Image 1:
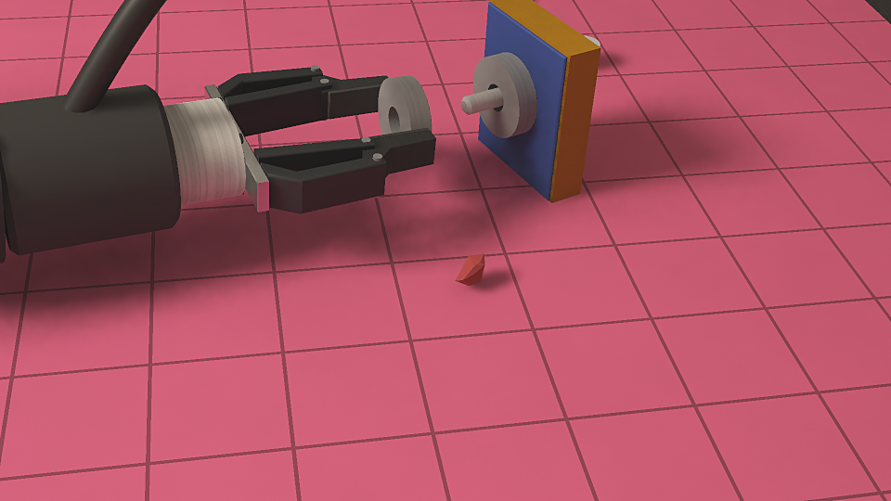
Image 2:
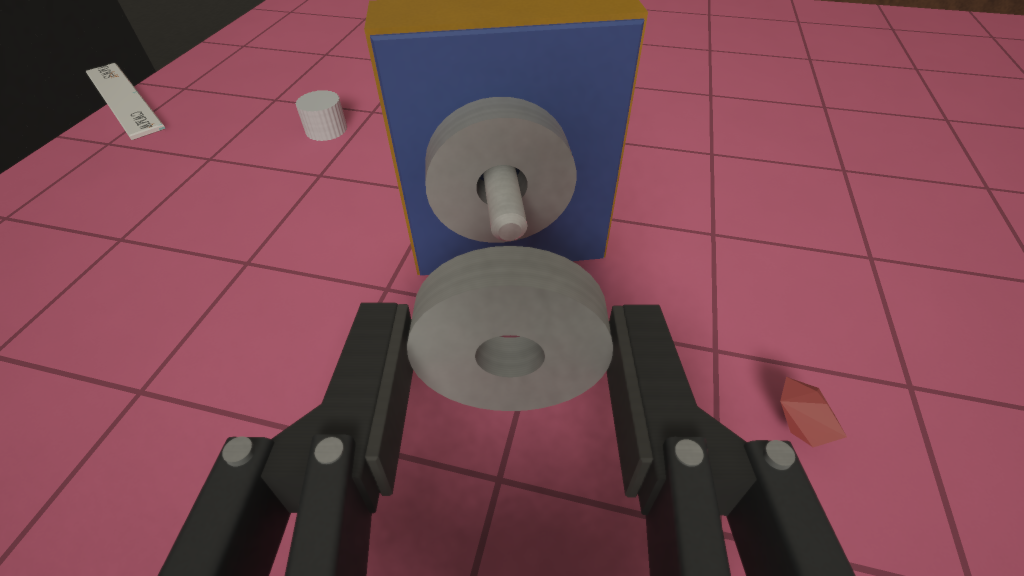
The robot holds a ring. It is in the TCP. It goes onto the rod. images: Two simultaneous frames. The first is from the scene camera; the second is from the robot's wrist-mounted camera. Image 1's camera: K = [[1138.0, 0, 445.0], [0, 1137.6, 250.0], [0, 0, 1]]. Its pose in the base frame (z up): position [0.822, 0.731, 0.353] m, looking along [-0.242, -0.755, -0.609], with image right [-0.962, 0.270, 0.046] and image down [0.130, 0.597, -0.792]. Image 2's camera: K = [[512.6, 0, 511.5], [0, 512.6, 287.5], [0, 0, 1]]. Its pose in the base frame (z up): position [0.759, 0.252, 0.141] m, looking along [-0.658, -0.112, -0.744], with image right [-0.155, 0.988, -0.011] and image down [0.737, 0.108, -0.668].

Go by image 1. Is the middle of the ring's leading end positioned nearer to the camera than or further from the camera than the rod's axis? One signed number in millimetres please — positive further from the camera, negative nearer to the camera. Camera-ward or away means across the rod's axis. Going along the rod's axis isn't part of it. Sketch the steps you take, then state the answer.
Image 1: leading end at (414, 118), rod at (464, 106)
Image 2: leading end at (510, 317), rod at (510, 232)
Let g be the gap along the axis, d the offset away from image 1's camera, and s the offset downward in image 1
s ≈ -1.0 mm
In image 1 it looks 26.2 mm out along the axis: 0.87 g + 0.48 d = 26.2
In image 2 it looks -3.4 mm across the axis (right is positive): -0.88 d + 0.48 s = -3.4
Solving: g = 28.3 mm, d = 3.3 mm
Answer: 3.3
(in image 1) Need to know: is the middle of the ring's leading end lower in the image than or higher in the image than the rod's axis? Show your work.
Leading end at (414, 118), rod at (464, 106)
Gap along the axis ≈ 28.1 mm
Pushed straight on, it lands at (460, 105)
Its miss has a component of 1.8 px toward the top of the picture
Scale that way ≈ 1.9 px/mm
Offset = 1.8 / 1.9 = 0.9 mm
Answer: Higher
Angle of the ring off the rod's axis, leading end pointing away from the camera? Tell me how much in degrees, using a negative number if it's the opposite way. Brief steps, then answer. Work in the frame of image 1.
Leading end at (414, 118)
10 mm back along its center line: (397, 120)
If it were straight, that would be at (398, 122)
The difference has a component of 0.6 px further from the camera
At about 0.84 px/mm, that's 0.6 / 0.84 = 0.7 mm
Its back end leans asin(0.7 / 10) = 4° that way, so its leading end points nearer to the camera
Answer: -4
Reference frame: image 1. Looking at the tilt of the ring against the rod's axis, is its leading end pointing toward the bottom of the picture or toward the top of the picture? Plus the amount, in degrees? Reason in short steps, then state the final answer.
Leading end at (414, 118)
10 mm back along its center line: (397, 120)
If it were straight, that would be at (398, 122)
The difference has a component of 2.1 px toward the top of the picture
At about 1.95 px/mm, that's 2.1 / 1.95 = 1.1 mm
Its back end leans asin(1.1 / 10) = 6° that way, so its leading end points toward the bottom of the picture
Answer: 6 degrees down
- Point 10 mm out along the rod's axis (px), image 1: (447, 110)
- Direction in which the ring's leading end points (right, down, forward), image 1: [0.91, -0.19, 0.38]
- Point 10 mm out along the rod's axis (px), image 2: (514, 258)
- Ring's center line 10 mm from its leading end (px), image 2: (510, 351)
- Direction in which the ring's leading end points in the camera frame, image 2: [0.00, -0.72, 0.70]
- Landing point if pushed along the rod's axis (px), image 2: (498, 236)
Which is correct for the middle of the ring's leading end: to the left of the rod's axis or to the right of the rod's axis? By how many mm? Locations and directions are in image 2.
3.4 mm left
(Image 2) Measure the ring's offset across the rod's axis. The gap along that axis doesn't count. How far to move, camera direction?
0.8 mm toward the camera.
